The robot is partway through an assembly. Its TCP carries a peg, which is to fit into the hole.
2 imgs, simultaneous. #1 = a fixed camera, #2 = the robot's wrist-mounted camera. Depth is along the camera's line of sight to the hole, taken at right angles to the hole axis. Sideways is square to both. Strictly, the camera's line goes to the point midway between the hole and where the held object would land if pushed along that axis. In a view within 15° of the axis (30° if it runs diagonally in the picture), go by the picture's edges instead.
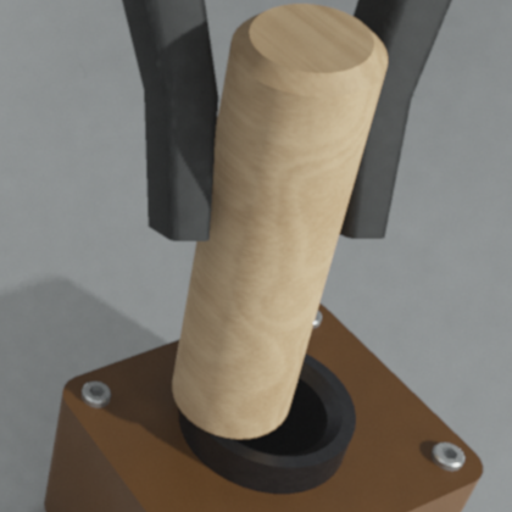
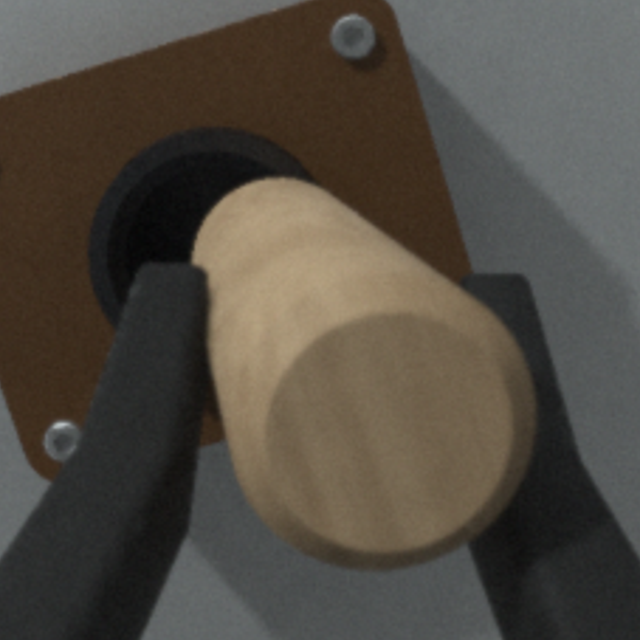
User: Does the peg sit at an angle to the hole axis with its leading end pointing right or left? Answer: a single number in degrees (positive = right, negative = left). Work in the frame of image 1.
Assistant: +2

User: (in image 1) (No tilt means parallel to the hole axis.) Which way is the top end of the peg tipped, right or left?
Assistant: It's tipped left.

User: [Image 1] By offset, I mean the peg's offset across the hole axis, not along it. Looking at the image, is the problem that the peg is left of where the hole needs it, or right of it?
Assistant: It's left of it.

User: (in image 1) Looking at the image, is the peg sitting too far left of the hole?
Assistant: Yes

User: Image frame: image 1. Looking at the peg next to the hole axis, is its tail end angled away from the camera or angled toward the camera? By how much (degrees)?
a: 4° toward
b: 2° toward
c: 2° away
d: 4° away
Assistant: a

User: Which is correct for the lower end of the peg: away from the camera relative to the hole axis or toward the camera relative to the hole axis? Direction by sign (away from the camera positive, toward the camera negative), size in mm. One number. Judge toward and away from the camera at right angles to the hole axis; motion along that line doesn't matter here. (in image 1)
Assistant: -3.6

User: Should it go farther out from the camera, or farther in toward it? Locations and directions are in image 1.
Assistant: Farther out from the camera, 3.6 mm.

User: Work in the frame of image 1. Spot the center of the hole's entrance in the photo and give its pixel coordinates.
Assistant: (269, 400)

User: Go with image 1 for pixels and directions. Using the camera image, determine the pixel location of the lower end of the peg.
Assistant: (228, 399)

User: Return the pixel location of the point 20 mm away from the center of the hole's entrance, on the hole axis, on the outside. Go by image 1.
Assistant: (298, 315)

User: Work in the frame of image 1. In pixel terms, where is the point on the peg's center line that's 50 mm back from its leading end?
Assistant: (280, 173)

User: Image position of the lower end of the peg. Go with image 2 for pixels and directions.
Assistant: (277, 262)

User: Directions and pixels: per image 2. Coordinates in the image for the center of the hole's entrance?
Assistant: (212, 257)

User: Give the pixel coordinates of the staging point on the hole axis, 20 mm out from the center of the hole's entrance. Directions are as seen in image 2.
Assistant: (206, 293)

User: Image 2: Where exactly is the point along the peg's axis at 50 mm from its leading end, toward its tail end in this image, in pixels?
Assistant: (338, 356)

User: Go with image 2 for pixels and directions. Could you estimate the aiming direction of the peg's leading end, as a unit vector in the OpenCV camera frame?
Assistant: [-0.15, 0.00, 0.99]

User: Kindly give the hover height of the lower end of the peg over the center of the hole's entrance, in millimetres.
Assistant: 0.8 mm

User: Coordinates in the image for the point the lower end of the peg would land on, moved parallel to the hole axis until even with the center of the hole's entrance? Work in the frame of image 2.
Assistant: (277, 260)

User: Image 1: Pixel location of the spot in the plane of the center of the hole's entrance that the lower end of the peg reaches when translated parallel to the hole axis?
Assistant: (227, 402)
